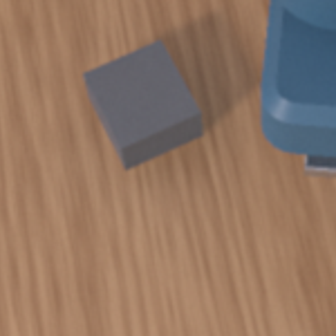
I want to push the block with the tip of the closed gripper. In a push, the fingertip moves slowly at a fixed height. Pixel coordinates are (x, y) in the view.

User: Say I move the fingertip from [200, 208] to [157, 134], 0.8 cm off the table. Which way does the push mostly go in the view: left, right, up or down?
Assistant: up

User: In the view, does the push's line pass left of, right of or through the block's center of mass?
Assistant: Through it

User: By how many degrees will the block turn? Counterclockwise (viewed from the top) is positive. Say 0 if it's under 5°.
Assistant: 0
